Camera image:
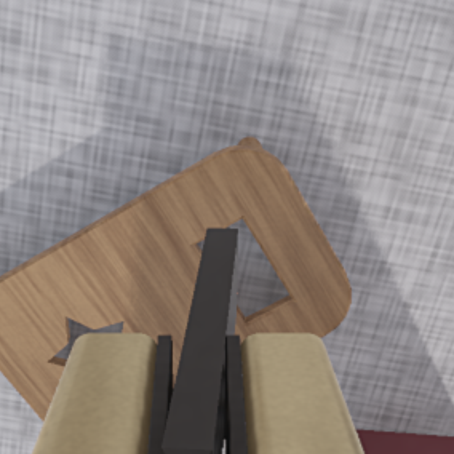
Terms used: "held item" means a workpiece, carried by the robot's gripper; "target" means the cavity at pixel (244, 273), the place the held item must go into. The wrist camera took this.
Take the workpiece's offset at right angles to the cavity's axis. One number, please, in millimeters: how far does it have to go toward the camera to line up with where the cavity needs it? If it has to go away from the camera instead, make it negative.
-17.4 mm
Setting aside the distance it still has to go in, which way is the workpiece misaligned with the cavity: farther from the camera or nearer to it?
Nearer
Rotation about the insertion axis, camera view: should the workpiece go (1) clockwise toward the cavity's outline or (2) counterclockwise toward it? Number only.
2
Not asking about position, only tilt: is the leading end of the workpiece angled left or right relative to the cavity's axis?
Right
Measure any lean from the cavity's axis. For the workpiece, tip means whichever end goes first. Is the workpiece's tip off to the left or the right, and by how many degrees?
The right, 3°
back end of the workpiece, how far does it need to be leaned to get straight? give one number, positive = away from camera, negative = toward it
+2°
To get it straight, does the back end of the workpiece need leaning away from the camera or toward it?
Away from the camera
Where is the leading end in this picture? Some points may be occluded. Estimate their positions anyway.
[222, 269]
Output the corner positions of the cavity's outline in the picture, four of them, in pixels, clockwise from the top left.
[194, 246], [242, 219], [292, 300], [245, 324]
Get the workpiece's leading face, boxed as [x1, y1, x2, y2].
[211, 230, 233, 307]
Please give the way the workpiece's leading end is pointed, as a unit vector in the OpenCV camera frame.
[0.08, -0.47, 0.88]
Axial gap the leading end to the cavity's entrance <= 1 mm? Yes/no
No
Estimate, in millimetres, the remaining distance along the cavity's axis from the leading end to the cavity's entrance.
34.2 mm
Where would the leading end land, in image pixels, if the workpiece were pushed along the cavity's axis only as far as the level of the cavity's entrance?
[222, 190]
